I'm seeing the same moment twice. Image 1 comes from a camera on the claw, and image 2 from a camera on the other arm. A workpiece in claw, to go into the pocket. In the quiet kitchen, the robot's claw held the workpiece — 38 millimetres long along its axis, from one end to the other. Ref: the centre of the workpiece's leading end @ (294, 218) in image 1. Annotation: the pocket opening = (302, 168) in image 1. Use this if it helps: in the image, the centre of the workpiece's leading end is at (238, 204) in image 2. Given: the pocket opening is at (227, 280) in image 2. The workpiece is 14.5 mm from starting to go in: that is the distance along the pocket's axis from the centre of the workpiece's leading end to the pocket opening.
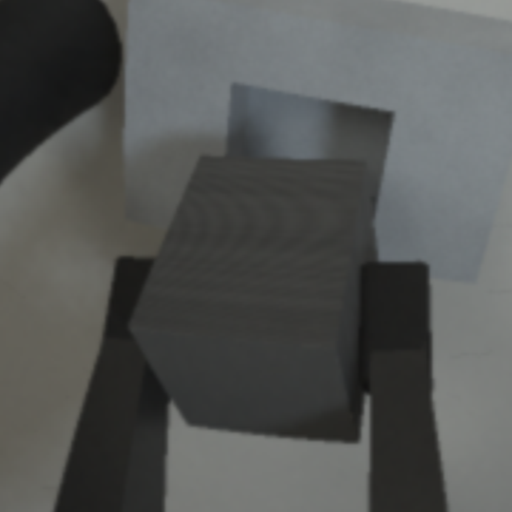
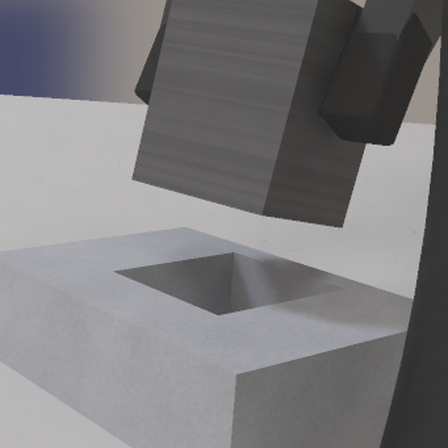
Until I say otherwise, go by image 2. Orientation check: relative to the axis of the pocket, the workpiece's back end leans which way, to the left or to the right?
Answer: right

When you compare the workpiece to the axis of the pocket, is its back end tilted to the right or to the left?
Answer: right

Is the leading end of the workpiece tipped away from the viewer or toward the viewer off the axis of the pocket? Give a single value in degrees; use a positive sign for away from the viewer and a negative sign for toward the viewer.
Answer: -8

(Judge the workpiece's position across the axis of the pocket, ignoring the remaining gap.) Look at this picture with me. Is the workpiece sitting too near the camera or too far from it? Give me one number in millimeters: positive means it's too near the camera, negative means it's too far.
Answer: -2.0 mm

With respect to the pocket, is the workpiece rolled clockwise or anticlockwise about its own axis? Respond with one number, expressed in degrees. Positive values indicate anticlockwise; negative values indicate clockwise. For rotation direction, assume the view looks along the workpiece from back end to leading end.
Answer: +13

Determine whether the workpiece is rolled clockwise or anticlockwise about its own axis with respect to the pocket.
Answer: anticlockwise
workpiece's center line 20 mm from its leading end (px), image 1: (272, 303)
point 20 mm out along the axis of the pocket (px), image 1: (286, 224)
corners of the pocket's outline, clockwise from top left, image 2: (112, 271), (234, 252), (346, 289), (218, 315)
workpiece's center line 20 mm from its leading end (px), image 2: (265, 98)
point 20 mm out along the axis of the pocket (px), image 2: (234, 176)
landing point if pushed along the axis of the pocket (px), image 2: (232, 277)
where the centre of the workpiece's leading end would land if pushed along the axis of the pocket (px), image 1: (305, 178)
